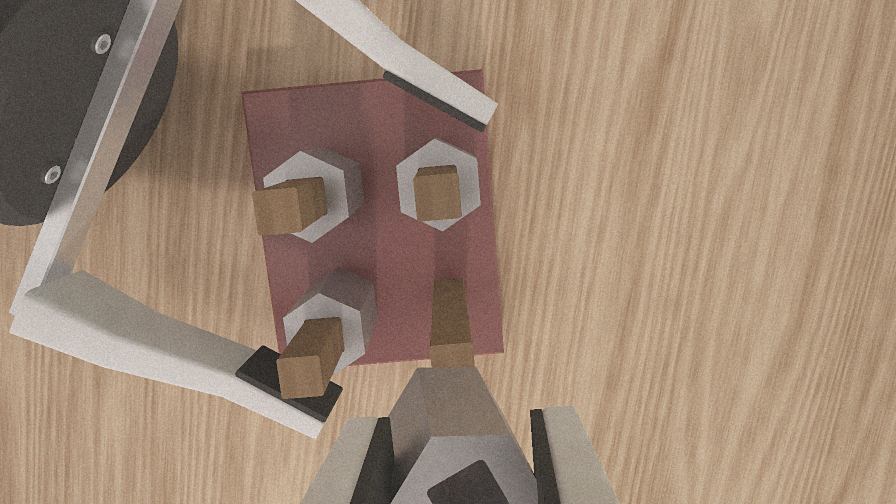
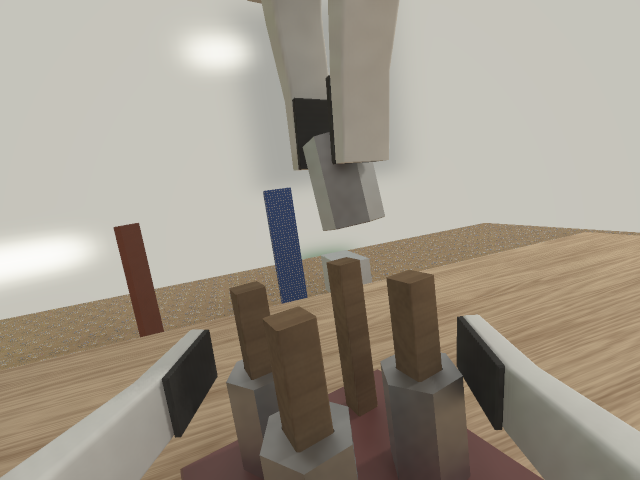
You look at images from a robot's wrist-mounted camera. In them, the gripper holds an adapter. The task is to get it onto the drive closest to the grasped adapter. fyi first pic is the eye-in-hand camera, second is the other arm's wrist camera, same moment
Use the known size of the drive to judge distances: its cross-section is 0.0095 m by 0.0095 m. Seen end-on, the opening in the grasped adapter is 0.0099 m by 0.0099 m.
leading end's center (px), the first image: (445, 416)
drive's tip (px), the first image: (452, 364)
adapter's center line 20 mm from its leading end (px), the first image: (458, 462)
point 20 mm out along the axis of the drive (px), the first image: (454, 404)
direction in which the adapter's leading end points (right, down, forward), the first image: [-0.10, -0.12, 0.99]
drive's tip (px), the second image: (342, 261)
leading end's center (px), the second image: (353, 224)
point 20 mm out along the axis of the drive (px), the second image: (335, 208)
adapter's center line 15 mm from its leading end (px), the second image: (344, 184)
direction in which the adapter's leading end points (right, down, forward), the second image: [0.24, 0.97, 0.07]
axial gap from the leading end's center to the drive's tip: 13.2 mm
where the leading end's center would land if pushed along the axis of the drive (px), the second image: (358, 258)
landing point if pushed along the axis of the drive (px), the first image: (445, 388)
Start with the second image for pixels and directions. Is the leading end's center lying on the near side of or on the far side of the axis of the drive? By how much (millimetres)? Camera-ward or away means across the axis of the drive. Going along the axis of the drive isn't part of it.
1.3 mm to the far side
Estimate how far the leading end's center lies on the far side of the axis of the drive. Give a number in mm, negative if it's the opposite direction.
1.3
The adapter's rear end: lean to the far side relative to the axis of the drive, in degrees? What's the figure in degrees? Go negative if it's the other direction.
3.8
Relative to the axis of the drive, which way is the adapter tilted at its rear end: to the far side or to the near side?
far side
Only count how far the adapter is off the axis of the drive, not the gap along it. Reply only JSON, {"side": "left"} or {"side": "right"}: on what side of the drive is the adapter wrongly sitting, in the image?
{"side": "right"}
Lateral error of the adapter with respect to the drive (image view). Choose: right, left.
Right
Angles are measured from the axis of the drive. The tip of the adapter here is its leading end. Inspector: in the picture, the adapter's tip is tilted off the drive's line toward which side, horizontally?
Right
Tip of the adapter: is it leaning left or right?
Right.
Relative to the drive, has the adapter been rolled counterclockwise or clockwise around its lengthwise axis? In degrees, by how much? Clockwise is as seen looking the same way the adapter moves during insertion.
23.6° counterclockwise
